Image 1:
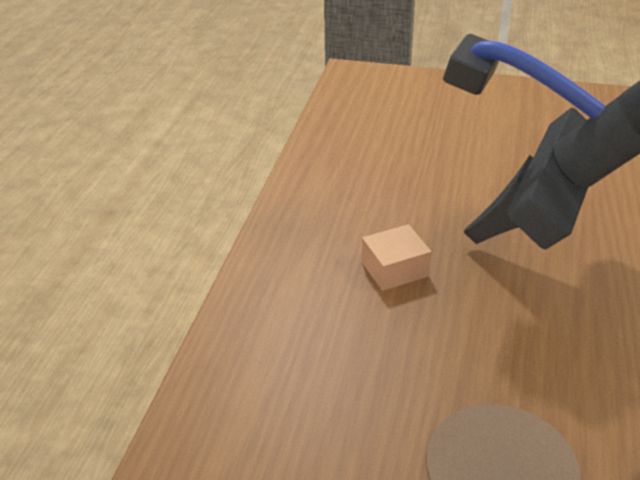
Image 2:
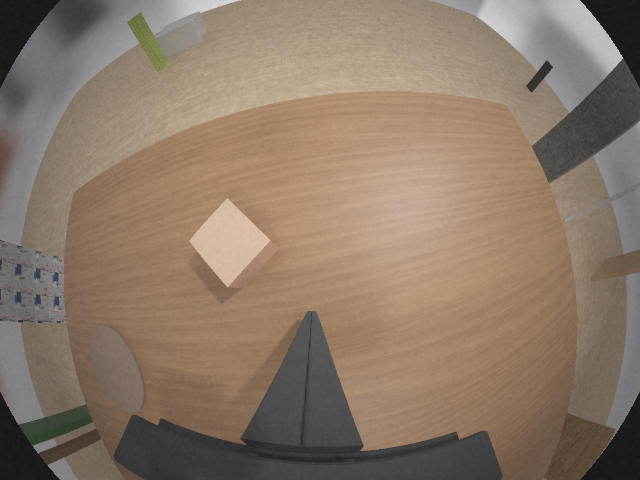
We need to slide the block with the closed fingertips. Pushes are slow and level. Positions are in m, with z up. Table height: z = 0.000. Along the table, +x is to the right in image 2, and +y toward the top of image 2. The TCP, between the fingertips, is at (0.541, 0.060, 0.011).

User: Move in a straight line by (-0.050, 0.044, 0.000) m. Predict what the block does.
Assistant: It slides along with almost no turn.
